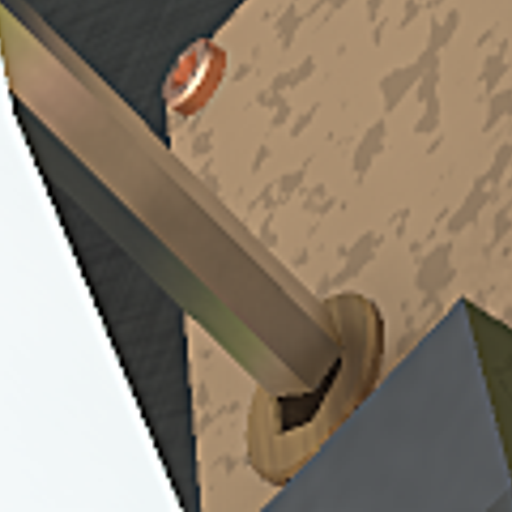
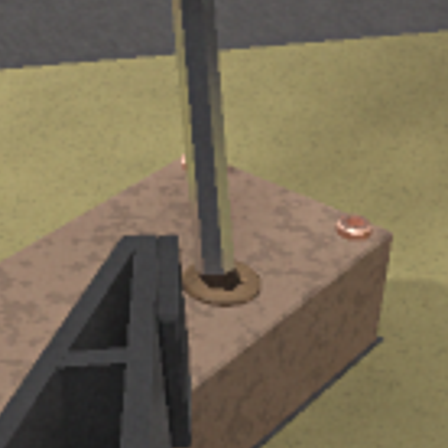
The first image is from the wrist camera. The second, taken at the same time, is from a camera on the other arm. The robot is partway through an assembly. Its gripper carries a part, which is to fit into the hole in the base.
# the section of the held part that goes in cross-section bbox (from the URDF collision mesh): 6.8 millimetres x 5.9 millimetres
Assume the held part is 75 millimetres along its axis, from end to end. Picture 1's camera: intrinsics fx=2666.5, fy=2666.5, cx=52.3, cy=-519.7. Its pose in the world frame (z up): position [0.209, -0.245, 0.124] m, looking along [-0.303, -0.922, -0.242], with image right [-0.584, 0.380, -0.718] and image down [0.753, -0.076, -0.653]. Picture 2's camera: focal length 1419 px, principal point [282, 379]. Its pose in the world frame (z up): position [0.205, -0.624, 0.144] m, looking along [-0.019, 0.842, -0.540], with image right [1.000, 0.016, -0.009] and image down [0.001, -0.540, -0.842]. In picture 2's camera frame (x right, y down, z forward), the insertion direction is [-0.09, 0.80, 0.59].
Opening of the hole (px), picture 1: [305, 381]
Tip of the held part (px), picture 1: [306, 359]
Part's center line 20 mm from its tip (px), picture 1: [132, 184]
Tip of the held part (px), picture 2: [215, 271]
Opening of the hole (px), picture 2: [221, 278]
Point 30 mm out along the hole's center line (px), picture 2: [234, 118]
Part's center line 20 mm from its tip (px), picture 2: [205, 155]
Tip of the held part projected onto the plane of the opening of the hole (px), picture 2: [214, 276]
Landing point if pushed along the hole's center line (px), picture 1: [317, 366]
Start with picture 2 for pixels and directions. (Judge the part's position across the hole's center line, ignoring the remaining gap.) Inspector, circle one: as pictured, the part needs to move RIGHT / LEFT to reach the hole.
Right
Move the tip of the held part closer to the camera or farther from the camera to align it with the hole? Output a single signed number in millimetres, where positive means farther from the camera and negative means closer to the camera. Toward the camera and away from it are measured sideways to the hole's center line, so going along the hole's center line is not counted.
-1
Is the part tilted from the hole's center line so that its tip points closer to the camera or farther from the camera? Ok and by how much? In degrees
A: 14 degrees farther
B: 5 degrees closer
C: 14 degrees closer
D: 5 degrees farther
C
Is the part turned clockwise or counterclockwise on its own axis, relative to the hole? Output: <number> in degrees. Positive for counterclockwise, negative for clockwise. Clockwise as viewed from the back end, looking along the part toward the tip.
1
